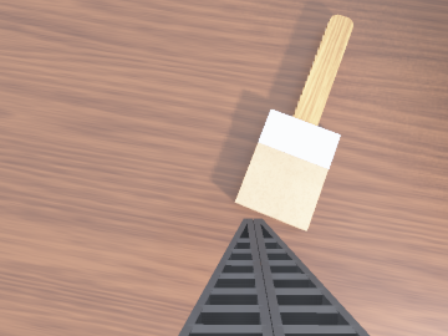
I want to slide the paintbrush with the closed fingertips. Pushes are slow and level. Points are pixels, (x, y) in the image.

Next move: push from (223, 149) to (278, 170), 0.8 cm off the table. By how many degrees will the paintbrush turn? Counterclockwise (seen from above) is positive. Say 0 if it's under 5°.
16

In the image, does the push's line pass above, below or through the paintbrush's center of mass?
Below it

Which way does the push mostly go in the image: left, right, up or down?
right
